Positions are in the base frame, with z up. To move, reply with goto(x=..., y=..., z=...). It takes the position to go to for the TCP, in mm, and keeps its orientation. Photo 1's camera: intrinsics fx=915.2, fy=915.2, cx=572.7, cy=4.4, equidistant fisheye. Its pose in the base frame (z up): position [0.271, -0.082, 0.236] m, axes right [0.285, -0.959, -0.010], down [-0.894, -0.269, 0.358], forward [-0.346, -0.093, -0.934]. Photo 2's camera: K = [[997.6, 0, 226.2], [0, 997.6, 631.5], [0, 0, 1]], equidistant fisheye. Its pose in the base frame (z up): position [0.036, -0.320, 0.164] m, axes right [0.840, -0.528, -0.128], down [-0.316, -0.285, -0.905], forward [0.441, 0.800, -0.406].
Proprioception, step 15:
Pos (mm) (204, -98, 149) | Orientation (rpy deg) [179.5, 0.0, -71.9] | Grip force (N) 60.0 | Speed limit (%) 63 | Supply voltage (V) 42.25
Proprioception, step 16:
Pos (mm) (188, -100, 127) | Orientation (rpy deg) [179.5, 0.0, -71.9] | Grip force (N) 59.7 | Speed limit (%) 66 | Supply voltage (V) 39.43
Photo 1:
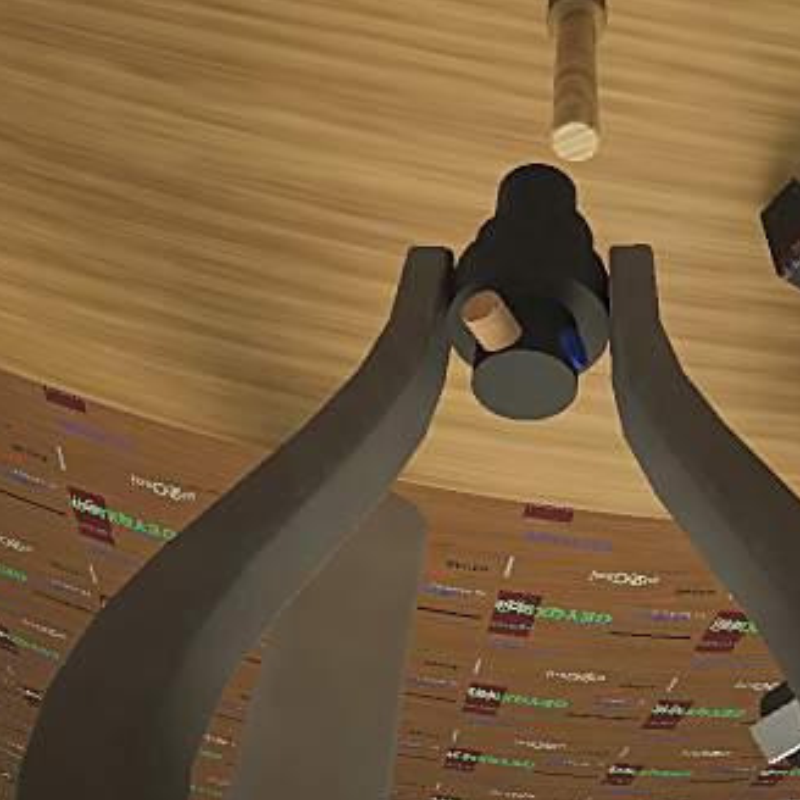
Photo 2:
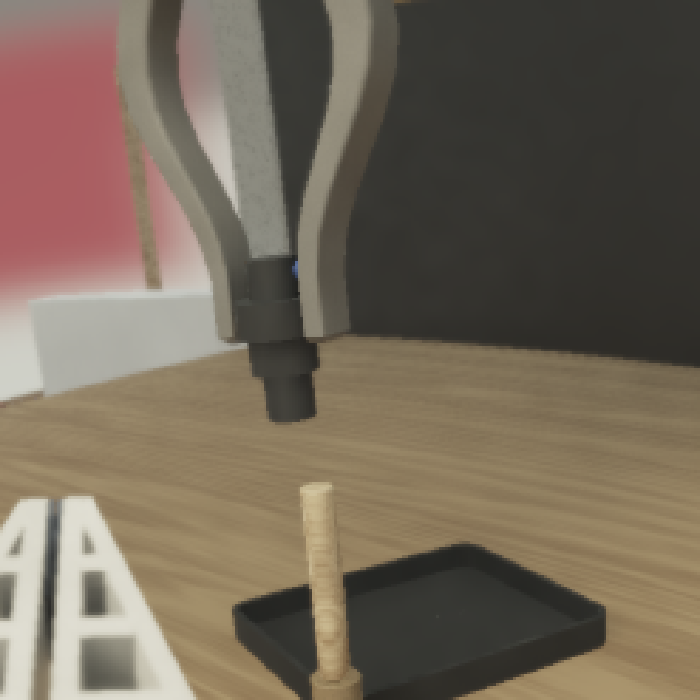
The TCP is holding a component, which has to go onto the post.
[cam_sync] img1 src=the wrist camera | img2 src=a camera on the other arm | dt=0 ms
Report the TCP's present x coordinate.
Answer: 188 mm

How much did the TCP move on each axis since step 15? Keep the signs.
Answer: (-16, -2, -22)
